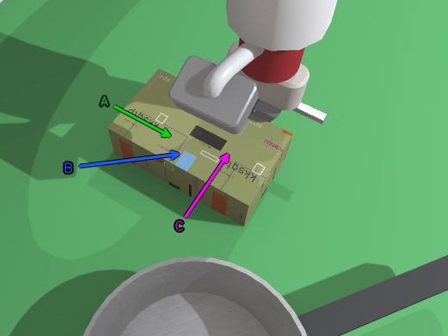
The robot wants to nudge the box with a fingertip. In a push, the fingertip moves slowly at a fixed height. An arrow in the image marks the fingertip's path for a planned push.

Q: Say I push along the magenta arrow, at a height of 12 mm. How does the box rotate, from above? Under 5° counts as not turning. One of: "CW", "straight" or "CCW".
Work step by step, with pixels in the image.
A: The push goes from (185, 216) to (227, 154).
In the image, it goes mostly up.
The center of mass is at (199, 144). Projected to the push's height, it's at (199, 150).
The push's line passes right of the center of mass.
Pushing up, right of the center of mass, turns it counterclockwise.
Answer: CCW
